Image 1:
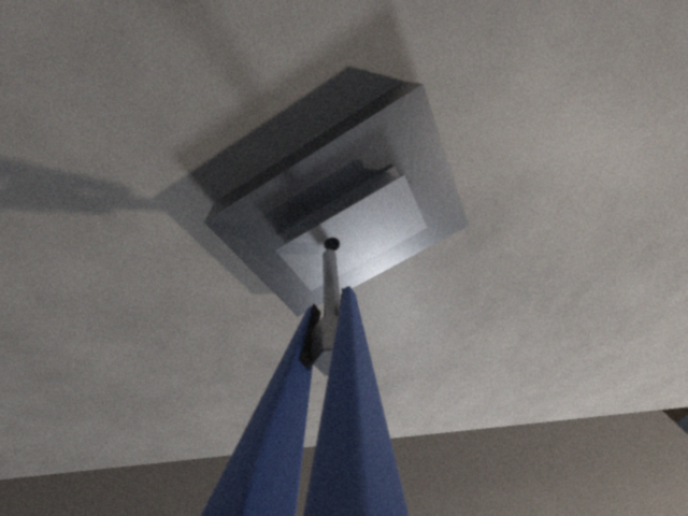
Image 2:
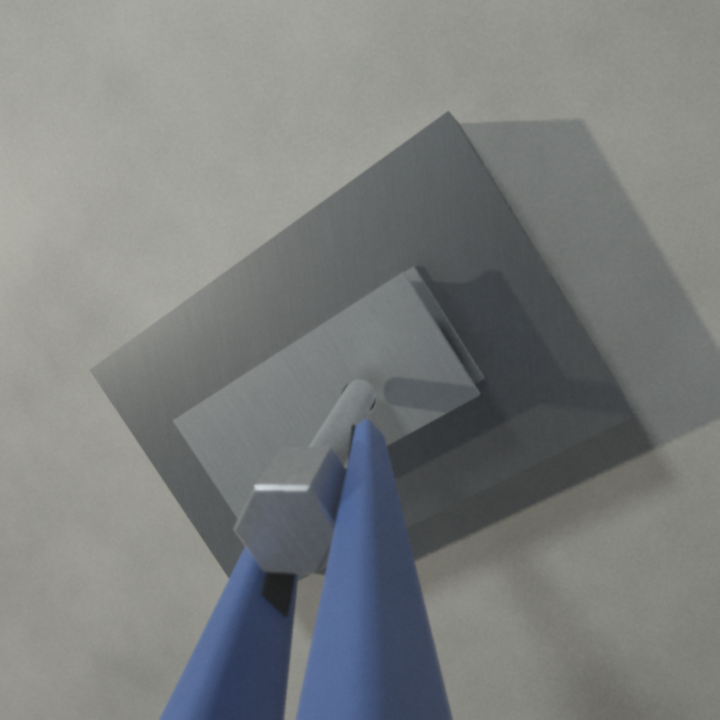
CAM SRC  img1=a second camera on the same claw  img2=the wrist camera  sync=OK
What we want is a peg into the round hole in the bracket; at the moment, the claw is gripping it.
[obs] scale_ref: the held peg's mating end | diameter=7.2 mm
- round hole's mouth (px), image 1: (331,244)
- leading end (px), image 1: (329,255)
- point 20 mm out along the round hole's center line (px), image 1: (337,266)
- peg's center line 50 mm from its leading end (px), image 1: (333,327)
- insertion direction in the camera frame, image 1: [-0.16, -0.55, 0.82]
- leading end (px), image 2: (360,394)
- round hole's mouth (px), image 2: (358,398)
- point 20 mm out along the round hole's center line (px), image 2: (335,424)
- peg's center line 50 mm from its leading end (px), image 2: (311,484)
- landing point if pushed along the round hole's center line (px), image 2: (366,387)
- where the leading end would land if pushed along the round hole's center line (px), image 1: (328,249)

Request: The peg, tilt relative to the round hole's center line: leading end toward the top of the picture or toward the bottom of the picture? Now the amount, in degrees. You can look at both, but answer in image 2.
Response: up, 0.7 degrees

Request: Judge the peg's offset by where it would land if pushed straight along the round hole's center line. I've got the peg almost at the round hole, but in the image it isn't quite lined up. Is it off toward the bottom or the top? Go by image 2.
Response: top

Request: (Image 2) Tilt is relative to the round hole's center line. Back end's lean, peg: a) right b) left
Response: a

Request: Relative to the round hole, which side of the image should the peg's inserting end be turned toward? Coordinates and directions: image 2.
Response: Right
